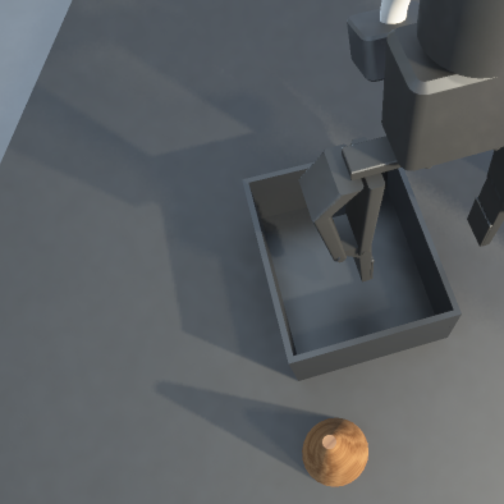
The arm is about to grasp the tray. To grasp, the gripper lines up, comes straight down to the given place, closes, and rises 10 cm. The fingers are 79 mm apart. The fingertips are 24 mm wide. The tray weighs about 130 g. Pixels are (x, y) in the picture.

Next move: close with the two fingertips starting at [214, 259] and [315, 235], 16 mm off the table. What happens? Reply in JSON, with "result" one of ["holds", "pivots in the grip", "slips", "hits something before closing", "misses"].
{"result": "holds"}
